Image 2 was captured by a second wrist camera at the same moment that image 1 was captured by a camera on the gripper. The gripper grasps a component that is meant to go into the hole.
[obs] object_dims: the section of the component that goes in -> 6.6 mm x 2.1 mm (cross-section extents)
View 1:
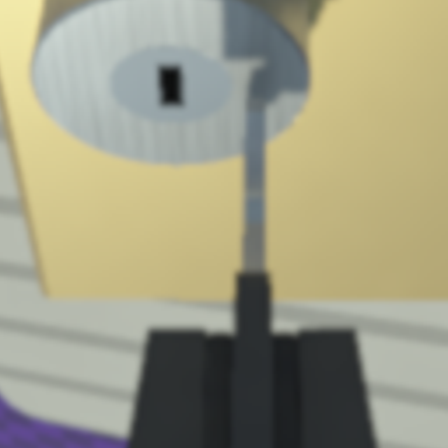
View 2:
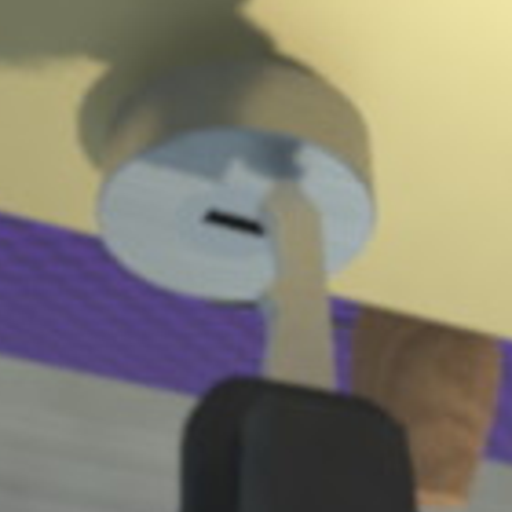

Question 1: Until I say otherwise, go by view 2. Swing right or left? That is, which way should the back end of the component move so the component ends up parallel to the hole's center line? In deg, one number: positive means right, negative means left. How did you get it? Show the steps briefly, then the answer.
Tip at (284, 186)
20 mm back along its center line: (295, 382)
If it were straight, that would be at (287, 380)
The difference has a component of 8.2 px right
At about 11.75 px/mm, that's 8.2 / 11.75 = 0.7 mm
Its back end leans asin(0.7 / 20) = 2° that way, so its tip points left
So: -2
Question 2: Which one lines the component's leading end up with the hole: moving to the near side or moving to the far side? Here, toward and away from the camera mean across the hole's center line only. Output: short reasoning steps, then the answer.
View 2: tip at (284, 186), hole at (236, 222)
View 1: tip at (255, 103), hole at (170, 85)
Let g be the gap along the axis, d the offset away from view 2's camera, and s the offset to the right in view 2
s ≈ 4.8 mm
In view 2 it looks -3.5 mm out along the axis: 0.81 g + 0.58 d - 0.01 s = -3.5
In view 1 it looks 8.7 mm across the axis (right is positive): -0.88 d + 0.48 s = 8.7
Solving: g = 0.9 mm, d = -7.3 mm
So: Far side
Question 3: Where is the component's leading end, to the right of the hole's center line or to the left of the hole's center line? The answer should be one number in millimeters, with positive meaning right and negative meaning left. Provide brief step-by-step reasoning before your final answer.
Tip at (284, 186), hole at (236, 222)
Gap along the axis ≈ 1.1 mm
Pushed straight in, it lands at (284, 177)
Its miss has a component of 47.1 px right
Scale that way ≈ 9.89 px/mm
Offset = 47.1 / 9.89 = 4.8 mm
So: 4.8
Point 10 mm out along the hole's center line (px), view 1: (164, 170)
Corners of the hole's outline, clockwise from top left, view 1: (156, 63), (182, 63), (184, 107), (159, 107)
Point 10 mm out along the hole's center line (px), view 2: (234, 310)
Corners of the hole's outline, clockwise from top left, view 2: (209, 207), (273, 224), (263, 237), (200, 221)
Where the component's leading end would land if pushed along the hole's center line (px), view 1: (255, 94)
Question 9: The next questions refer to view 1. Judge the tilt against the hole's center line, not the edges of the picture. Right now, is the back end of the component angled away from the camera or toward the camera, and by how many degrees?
Away from the camera, 2 degrees
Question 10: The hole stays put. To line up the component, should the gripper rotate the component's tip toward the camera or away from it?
Rotate the tip 2° away from the camera.
